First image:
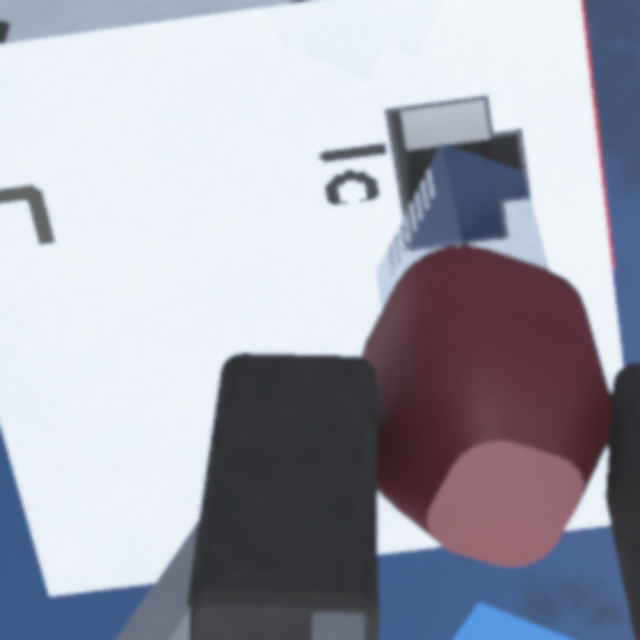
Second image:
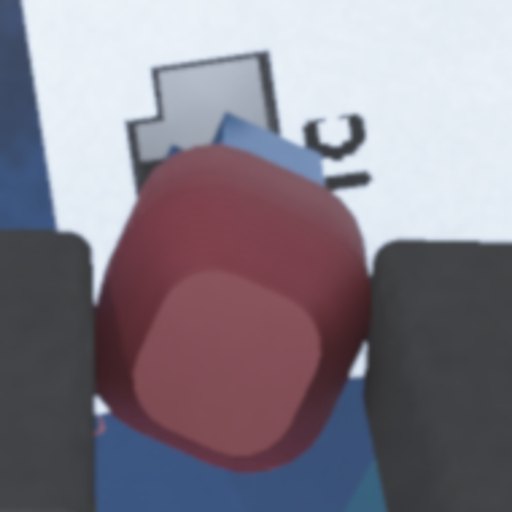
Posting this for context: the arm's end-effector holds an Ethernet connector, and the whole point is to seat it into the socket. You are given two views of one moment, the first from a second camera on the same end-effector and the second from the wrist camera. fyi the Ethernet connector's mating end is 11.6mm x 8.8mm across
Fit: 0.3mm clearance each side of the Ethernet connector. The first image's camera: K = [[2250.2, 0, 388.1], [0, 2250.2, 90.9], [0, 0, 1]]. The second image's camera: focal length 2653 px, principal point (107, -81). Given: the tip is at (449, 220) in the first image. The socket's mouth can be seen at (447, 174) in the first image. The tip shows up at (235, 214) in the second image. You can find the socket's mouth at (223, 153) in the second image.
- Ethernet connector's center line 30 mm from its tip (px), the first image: (500, 477)
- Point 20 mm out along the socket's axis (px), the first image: (460, 322)
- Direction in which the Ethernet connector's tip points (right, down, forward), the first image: [-0.08, -0.47, 0.88]
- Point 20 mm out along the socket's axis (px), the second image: (238, 222)
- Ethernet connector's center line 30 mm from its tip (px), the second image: (227, 348)
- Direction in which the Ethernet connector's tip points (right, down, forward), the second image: [0.06, -0.12, 0.99]
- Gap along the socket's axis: 9.6 mm
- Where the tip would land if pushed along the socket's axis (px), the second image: (228, 181)
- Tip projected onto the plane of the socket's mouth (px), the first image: (443, 153)
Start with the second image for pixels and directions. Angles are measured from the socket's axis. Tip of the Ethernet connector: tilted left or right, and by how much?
Right by 3°
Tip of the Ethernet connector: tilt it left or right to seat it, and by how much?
Left by 3°
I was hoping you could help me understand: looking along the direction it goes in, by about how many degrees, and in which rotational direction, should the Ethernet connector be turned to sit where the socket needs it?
33° counterclockwise
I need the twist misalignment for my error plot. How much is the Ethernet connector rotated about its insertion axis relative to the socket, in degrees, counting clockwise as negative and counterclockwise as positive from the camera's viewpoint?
-33°
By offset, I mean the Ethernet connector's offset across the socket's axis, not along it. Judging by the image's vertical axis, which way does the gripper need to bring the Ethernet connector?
Up
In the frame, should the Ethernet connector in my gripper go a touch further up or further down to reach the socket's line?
up
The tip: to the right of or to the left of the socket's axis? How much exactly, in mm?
Right, 0.3 mm
